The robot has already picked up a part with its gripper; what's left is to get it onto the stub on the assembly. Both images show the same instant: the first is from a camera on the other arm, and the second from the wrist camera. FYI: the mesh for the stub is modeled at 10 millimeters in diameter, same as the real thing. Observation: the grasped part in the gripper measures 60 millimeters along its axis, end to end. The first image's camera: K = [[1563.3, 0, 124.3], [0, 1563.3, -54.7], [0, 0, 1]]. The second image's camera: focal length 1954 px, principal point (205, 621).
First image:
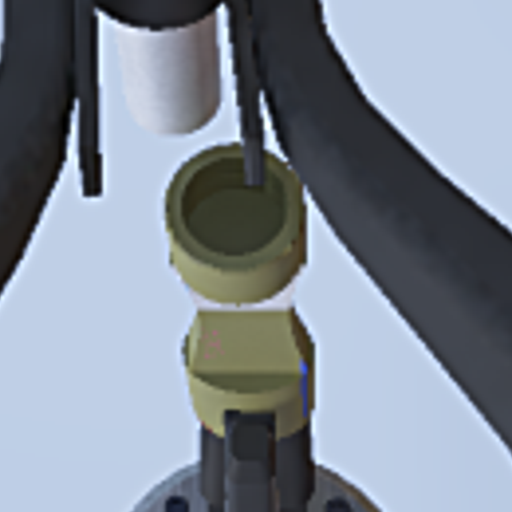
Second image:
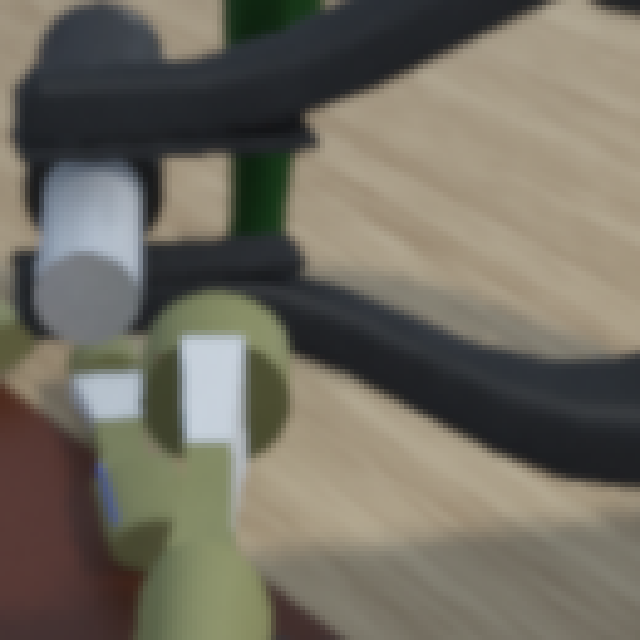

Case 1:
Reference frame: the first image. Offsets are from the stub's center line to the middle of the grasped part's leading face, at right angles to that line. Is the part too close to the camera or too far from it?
Too close
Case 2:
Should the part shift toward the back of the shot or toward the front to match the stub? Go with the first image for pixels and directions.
Toward the back
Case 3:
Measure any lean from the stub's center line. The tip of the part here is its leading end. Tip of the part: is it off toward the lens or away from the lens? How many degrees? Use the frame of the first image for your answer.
Toward the lens, 3°
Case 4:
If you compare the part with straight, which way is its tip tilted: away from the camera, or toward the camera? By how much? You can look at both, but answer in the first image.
Toward the camera, 3 degrees
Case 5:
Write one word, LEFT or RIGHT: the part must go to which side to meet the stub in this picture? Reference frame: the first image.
LEFT
